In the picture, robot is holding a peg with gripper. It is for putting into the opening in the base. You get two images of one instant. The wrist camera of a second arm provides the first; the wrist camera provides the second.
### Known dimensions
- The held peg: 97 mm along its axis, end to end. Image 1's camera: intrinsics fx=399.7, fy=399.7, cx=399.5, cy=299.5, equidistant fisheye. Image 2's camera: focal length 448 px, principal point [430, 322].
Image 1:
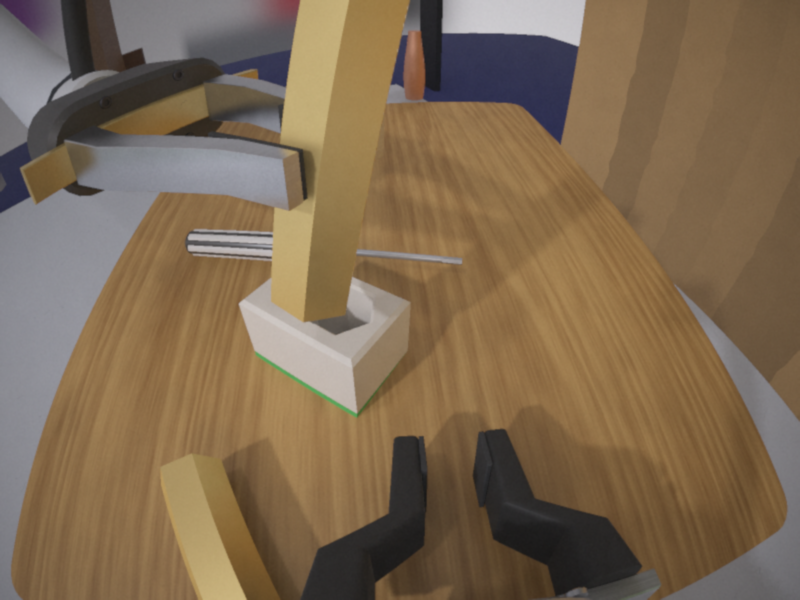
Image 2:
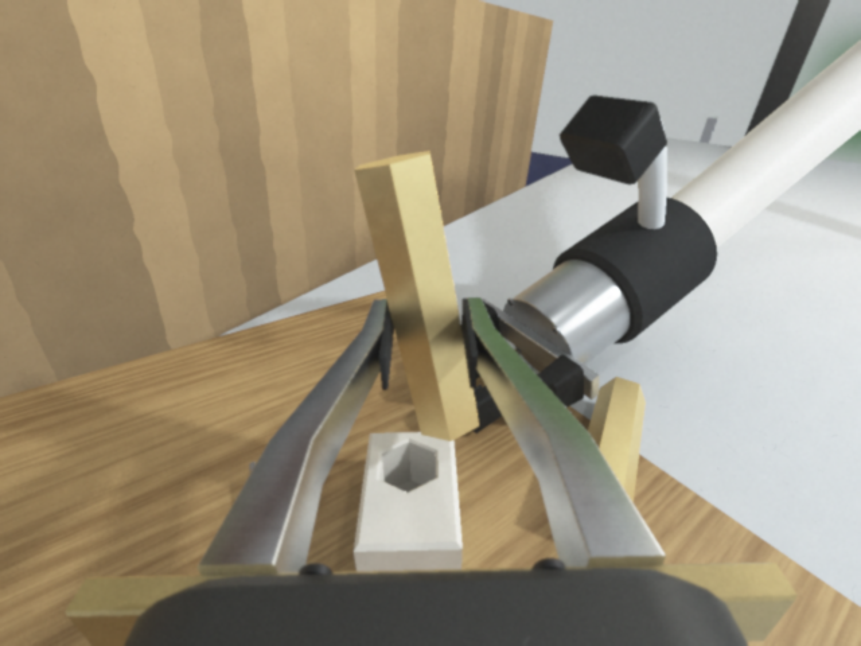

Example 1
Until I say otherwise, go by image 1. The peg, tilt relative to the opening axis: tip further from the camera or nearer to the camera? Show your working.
If it were straight, the peg would be seen about 49° from end-on
It's seen about 52° from end-on
Its rear end leans 52 - 49 = 3° further from the camera, so its tip points nearer to the camera
Final answer: nearer
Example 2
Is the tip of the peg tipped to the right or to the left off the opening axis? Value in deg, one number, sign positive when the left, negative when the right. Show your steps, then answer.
Tip at [311, 295]
50 mm back along its center line: [333, 130]
If it were straight, that would be at [290, 133]
The difference has a component of 42.5 px to the right
At about 4.27 px/mm, that's 42.5 / 4.27 = 10.0 mm
Its rear end leans asin(10.0 / 50) = 12° that way, so its tip points to the left
Final answer: 12
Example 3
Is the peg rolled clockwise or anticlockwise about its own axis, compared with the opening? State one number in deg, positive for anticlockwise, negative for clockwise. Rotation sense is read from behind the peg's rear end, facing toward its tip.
0
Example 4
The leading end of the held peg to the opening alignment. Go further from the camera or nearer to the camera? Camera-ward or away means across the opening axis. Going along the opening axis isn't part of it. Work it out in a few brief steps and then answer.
Image 1: tip at [311, 295], opening at [340, 306]
Image 2: tip at [449, 419], opening at [408, 464]
Let g be the gap along the axis, d the offset away from image 1's camera, and s the offset to the right in image 1
s ≈ -9.0 mm
In image 1 it looks 4.3 mm out along the axis: 0.73 g + 0.69 d + 0.03 s = 4.3
In image 2 it looks 15.2 mm out along the axis: 0.66 g - 0.48 d + 0.58 s = 15.2
Solving: g = 20.2 mm, d = -14.8 mm
Final answer: further
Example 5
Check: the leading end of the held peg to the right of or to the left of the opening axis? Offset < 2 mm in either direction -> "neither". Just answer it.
left
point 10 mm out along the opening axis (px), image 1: [338, 285]
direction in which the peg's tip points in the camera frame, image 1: [-0.21, 0.78, 0.59]
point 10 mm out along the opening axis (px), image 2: [407, 446]
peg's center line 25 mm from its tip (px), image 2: [437, 365]
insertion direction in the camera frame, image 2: [0.01, 0.85, 0.52]
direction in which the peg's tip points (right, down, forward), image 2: [0.19, 0.89, 0.42]
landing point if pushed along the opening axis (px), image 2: [448, 456]
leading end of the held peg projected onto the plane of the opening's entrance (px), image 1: [319, 339]
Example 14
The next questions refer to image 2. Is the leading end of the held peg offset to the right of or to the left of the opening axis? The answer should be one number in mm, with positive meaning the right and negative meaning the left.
16.8
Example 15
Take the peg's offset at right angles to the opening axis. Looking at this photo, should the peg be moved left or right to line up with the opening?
It should be moved left.
